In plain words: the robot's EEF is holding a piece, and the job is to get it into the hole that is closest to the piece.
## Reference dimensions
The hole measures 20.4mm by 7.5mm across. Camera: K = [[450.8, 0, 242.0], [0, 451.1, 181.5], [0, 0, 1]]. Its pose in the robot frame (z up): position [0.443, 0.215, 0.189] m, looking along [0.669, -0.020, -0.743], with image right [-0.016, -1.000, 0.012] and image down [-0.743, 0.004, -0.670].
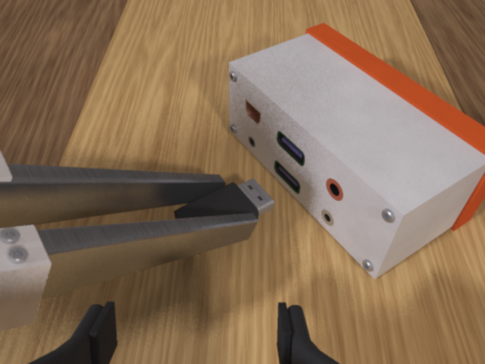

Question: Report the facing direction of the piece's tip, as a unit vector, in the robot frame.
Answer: [0.55, -0.84, 0.00]

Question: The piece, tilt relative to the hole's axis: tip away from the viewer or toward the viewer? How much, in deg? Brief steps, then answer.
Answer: Tip at (263, 192)
20 mm back along its center line: (230, 209)
If it were straight, that would be at (230, 209)
The difference has a component of 0.0 px toward the viewer
At about 0.67 px/mm, that's 0.0 / 0.67 = 0.0 mm
Its back end leans asin(0.0 / 20) = 0° that way
So: 0°

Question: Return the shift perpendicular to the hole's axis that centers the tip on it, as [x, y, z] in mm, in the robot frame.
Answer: [2.6, 1.7, -1.5]

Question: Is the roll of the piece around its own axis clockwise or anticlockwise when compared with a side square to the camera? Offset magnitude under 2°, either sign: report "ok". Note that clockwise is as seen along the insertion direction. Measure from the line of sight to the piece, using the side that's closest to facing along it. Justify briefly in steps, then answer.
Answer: Across its tip, its midline runs from (252, 181) to (274, 205)
Square to the camera, that would run from (254, 176) to (271, 209)
So it's rolled about 34° anticlockwise
So: Anticlockwise

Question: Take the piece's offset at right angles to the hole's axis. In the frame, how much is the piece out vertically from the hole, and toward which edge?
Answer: 1.8 mm, toward the bottom edge

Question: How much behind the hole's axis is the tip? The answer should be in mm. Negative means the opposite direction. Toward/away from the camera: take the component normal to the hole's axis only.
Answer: -3.0

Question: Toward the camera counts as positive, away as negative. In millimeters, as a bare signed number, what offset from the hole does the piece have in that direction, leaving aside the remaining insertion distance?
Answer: 3.0

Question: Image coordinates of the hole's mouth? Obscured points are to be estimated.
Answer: (286, 176)

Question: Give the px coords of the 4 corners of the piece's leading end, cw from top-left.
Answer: (252, 176), (274, 201), (273, 209), (252, 185)

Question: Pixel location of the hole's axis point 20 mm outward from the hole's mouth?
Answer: (256, 192)

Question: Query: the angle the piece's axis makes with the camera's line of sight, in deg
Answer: 66

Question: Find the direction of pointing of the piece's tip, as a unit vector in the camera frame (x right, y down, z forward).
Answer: [0.83, -0.41, 0.38]

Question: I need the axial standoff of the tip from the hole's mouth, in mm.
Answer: 18.1
